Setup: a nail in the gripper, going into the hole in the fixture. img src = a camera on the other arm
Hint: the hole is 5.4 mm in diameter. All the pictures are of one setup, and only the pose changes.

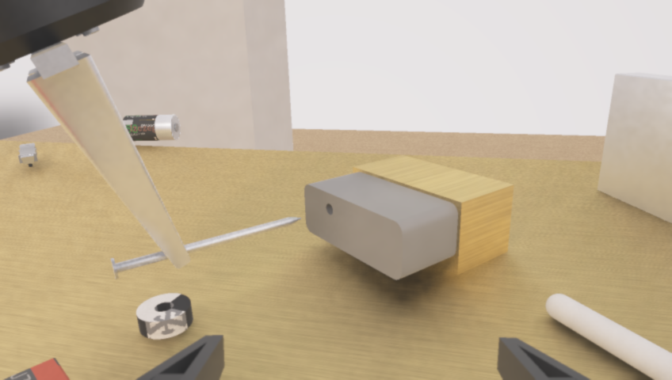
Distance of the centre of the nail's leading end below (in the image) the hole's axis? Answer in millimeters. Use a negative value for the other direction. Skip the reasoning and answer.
0

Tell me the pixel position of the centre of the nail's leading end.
(300, 218)

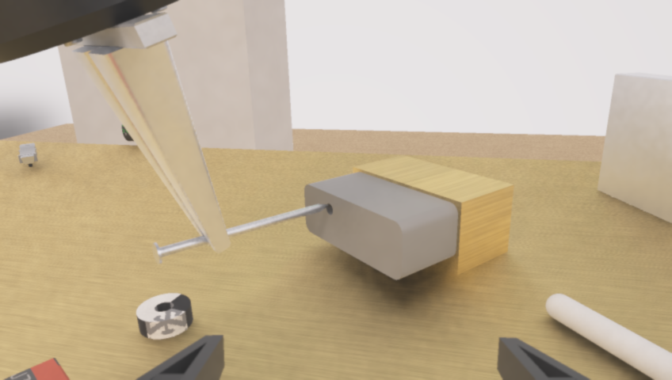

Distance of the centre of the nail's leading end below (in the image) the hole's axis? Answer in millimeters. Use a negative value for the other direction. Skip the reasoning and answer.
-2

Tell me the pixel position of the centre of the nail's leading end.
(328, 205)

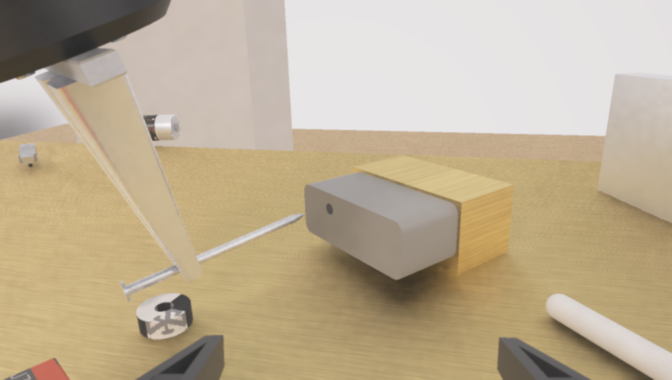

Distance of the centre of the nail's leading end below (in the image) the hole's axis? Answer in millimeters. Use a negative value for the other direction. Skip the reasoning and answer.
-1

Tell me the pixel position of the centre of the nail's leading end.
(304, 214)

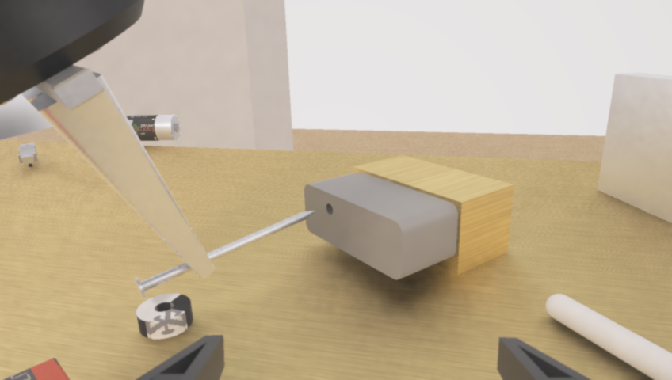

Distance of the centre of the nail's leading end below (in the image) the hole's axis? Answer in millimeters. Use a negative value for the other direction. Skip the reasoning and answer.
-1

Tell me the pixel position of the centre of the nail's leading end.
(314, 211)

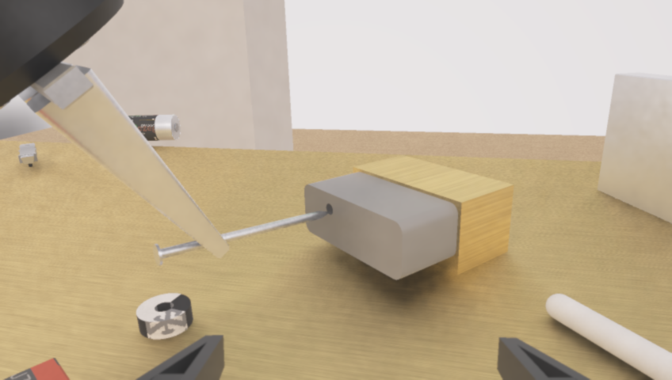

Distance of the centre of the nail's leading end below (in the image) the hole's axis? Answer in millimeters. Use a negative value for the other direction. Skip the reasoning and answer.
1

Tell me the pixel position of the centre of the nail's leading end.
(329, 212)

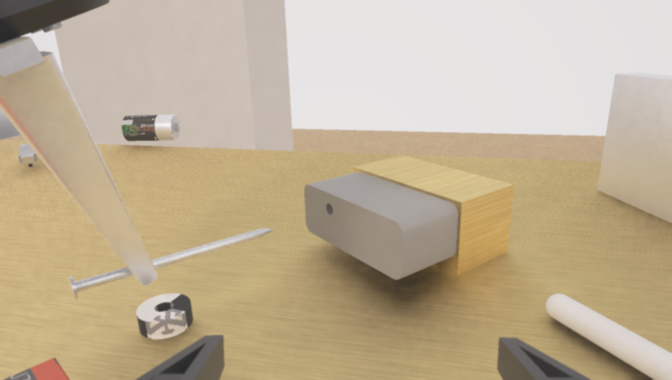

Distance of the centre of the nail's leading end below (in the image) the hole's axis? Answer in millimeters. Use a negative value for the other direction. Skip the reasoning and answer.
2

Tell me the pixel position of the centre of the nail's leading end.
(273, 229)

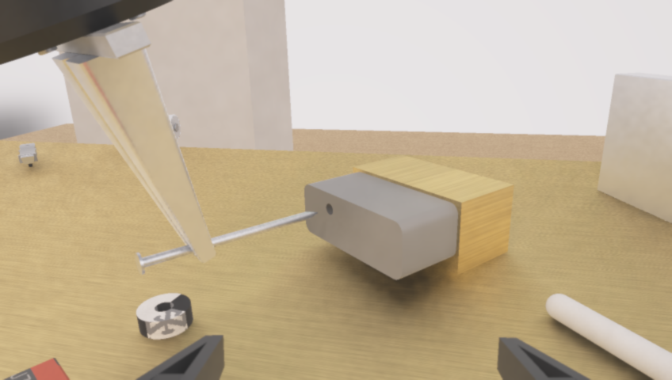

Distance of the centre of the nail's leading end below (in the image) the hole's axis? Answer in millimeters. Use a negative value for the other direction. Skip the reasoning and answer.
0

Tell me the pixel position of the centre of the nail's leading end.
(317, 212)

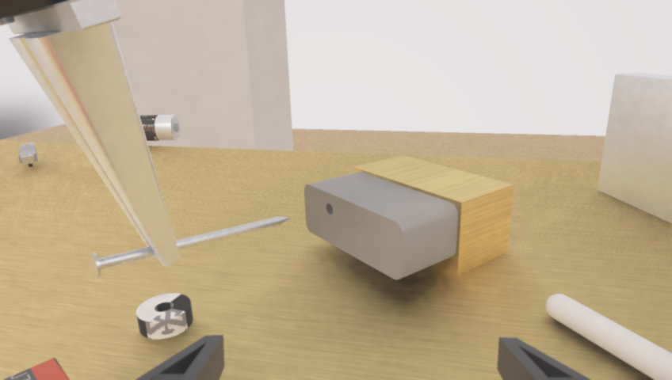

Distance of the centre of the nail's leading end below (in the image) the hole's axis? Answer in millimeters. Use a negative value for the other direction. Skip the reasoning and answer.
-1

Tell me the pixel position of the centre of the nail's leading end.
(289, 218)
